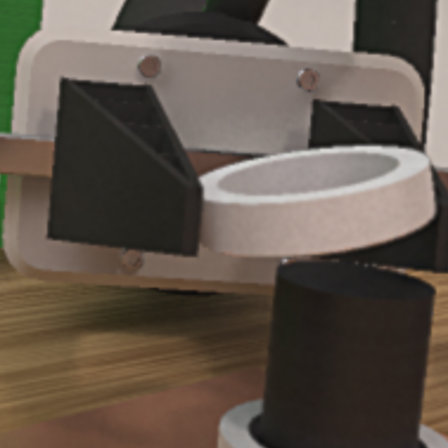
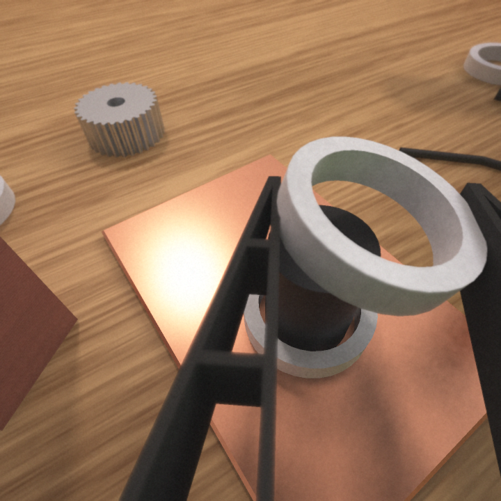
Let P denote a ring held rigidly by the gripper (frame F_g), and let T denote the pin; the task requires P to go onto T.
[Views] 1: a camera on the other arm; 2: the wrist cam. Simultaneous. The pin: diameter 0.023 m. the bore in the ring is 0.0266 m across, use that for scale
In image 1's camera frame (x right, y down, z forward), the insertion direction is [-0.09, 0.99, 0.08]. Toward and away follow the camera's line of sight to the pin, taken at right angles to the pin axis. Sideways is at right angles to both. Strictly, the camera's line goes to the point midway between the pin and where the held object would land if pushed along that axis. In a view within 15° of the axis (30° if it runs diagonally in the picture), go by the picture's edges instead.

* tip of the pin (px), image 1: (355, 279)
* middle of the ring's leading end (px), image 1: (313, 222)
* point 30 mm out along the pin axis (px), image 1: (377, 74)
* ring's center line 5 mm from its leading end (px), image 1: (309, 189)
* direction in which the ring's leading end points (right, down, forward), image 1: [0.15, 0.98, 0.13]
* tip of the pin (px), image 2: (323, 244)
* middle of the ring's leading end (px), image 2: (365, 230)
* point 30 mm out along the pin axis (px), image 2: (356, 106)
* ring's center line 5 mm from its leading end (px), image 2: (379, 211)
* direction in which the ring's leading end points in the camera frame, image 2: [-0.23, 0.60, 0.77]
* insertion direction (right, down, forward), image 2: [0.02, 0.61, 0.79]
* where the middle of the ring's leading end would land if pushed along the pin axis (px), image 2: (355, 254)
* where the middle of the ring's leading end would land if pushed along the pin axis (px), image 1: (308, 272)
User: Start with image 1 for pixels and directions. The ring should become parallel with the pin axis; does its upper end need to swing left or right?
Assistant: right
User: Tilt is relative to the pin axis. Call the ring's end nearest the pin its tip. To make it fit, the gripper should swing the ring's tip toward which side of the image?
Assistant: Left
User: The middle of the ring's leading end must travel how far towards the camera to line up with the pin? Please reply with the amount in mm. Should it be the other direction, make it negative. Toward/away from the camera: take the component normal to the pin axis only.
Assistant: 0.4
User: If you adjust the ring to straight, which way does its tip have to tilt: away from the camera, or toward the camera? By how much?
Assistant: Toward the camera, 5.5 degrees
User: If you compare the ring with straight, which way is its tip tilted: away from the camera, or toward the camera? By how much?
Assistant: Away from the camera, 5.5 degrees
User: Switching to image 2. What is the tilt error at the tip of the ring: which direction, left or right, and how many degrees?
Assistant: Left, 12.9°
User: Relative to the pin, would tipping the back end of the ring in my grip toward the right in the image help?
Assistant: No
